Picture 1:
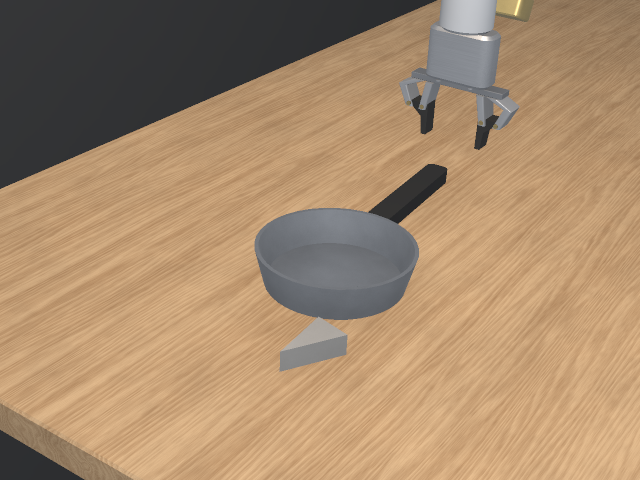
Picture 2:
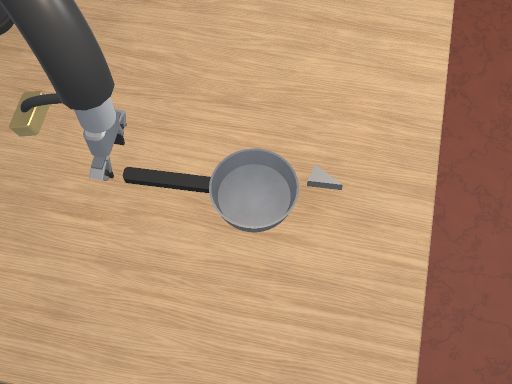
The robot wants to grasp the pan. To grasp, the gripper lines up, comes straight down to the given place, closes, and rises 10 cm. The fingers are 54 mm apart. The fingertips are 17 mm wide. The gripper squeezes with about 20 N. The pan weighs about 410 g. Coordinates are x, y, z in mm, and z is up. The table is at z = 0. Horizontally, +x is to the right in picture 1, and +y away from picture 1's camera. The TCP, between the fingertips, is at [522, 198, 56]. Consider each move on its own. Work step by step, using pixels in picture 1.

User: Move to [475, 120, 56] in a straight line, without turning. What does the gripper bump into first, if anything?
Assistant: Path of the gripper's tip: [452, 138] to [412, 170]
Height above the table: 56 mm to 56 mm
Nothing is in the way.
Answer: Nothing

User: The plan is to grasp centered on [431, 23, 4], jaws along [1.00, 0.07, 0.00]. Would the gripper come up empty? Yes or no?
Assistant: Open fingertips: [333, 271] and [395, 271]
Their height above the table: 4 mm
Way in: a finger hits the pan at [409, 237].
Answer: Yes

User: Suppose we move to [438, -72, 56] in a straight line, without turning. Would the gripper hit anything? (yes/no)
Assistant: Path of the gripper's tip: [452, 138] to [382, 277]
Height above the table: 56 mm to 56 mm
Nothing is in the way.
Answer: no
